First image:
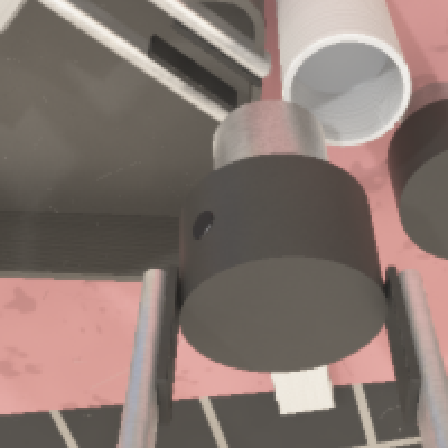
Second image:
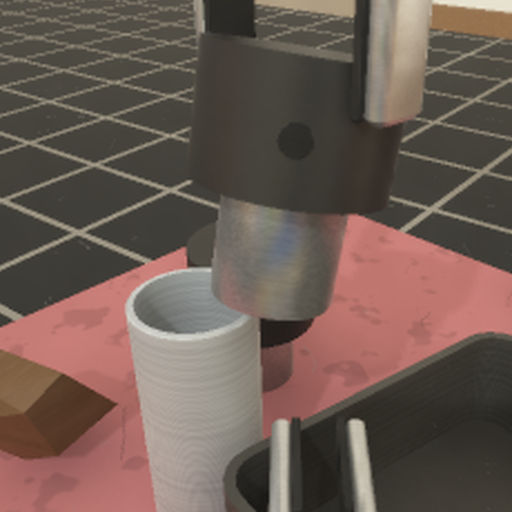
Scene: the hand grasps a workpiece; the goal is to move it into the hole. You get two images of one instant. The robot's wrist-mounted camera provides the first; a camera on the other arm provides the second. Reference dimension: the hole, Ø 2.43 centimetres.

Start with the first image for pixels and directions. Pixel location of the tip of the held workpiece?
x=268, y=138
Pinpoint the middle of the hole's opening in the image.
x=346, y=93
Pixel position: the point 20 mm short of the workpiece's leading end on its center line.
x=274, y=210
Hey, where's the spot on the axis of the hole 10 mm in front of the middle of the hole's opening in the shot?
x=351, y=116
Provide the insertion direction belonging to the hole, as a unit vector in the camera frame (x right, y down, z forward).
[0.00, -0.52, 0.85]
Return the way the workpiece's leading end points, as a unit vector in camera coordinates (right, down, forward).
[-0.04, -0.71, 0.70]
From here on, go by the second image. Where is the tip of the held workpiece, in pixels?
x=270, y=296
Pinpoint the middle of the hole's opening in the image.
x=192, y=300
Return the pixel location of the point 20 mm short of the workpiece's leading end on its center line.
x=286, y=194
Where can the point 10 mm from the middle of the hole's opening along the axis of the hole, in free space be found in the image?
x=188, y=257
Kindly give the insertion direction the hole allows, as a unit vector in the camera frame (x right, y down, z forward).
[0.00, 0.84, 0.55]
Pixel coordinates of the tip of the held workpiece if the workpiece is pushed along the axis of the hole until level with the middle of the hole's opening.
x=271, y=322
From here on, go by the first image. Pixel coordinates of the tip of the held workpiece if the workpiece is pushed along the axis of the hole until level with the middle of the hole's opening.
x=268, y=123
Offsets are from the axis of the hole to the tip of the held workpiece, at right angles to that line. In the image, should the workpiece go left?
No
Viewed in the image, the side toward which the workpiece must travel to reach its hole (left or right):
Right
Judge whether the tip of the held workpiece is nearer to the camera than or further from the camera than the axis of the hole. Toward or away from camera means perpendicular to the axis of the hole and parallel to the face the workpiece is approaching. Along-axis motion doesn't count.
further
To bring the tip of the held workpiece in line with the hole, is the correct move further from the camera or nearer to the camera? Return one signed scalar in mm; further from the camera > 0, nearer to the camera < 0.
-5.3
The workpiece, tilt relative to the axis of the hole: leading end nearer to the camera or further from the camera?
nearer
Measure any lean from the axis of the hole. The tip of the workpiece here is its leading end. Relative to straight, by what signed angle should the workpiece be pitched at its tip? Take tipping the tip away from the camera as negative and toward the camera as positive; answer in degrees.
-14°
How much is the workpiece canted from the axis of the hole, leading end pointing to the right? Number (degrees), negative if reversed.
-1
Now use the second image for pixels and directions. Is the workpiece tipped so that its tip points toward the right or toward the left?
Its tip points toward the left.
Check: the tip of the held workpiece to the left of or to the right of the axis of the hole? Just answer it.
right
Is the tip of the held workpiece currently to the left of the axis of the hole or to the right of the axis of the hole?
right
